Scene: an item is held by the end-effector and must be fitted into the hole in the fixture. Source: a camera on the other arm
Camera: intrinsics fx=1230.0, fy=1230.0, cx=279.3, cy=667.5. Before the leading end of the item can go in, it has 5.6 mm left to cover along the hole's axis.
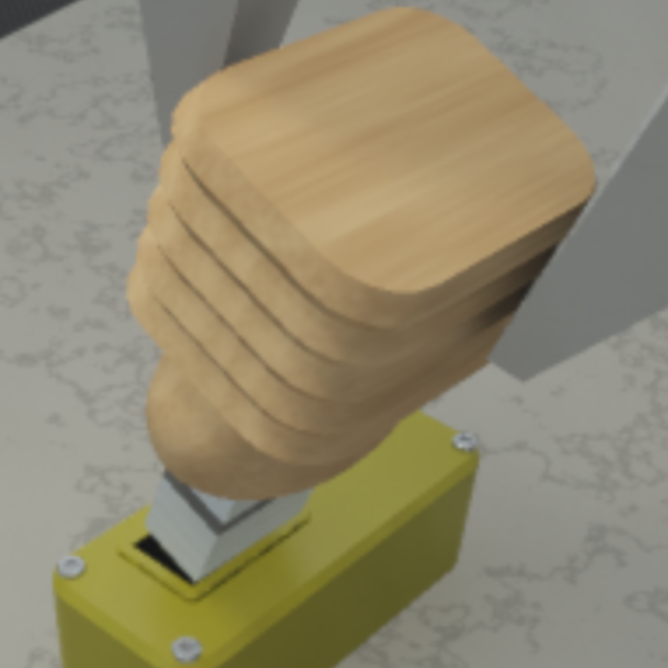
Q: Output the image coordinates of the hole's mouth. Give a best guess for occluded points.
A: (215, 528)
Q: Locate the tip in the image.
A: (222, 522)
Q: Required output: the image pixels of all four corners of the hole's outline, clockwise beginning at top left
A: (130, 545), (236, 475), (296, 512), (192, 586)
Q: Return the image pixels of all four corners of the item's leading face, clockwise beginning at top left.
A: (146, 527), (247, 465), (294, 516), (195, 582)
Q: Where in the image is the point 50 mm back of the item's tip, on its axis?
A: (301, 359)
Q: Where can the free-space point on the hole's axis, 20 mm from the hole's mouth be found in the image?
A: (217, 450)
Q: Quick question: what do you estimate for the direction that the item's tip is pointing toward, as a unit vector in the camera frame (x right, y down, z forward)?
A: [-0.30, 0.44, 0.85]
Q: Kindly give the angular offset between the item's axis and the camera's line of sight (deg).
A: 36.7°
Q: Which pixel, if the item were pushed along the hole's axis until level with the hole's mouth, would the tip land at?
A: (222, 542)
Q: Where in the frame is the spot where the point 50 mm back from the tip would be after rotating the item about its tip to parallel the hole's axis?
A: (228, 299)
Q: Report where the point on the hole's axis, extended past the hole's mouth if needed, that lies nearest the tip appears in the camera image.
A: (215, 507)
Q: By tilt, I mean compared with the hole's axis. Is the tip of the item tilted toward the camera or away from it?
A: away
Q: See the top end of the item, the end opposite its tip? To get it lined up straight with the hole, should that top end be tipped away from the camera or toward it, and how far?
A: Away from the camera, 14.8 degrees.
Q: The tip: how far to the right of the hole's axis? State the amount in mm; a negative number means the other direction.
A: 1.4
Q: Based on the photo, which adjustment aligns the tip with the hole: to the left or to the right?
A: left
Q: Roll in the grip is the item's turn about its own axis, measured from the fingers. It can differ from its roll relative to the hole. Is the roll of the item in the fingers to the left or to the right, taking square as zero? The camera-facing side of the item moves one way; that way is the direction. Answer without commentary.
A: left
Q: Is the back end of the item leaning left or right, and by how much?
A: Right, 14.2°
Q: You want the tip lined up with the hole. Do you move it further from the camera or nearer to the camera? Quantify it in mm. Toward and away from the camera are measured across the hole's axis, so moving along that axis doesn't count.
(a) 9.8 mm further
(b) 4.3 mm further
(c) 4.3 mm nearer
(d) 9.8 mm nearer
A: b
